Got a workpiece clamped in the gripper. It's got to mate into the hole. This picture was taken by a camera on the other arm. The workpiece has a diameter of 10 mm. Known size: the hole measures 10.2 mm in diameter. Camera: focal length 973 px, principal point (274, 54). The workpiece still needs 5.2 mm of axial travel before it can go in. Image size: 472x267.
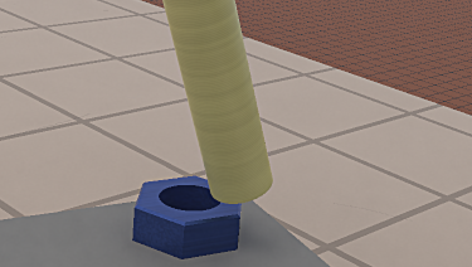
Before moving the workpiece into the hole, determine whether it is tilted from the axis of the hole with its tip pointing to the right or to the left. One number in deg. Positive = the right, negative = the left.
15.6
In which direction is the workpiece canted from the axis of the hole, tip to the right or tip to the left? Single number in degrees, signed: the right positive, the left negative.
15.6
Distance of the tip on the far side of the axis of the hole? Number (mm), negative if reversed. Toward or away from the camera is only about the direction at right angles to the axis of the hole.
-5.2
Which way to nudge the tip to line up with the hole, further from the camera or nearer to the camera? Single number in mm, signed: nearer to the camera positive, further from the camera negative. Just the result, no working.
-5.2
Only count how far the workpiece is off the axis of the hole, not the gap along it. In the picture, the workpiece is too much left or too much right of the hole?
Too much right
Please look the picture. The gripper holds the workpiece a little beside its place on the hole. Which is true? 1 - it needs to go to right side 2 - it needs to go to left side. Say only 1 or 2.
2
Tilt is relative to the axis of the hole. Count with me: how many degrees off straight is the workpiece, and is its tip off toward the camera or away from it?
11.3 degrees, away from the camera.
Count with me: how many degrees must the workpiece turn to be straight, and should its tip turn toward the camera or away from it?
11.3 degrees, toward the camera.
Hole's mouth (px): (190, 197)
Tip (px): (241, 184)
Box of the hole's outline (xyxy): [158, 184, 221, 211]
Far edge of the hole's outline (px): (192, 185)
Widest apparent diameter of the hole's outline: 63 px
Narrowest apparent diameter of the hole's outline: 26 px
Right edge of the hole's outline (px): (221, 200)
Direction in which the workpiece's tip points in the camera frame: [0.17, 0.88, 0.45]
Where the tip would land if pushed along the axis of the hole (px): (238, 214)
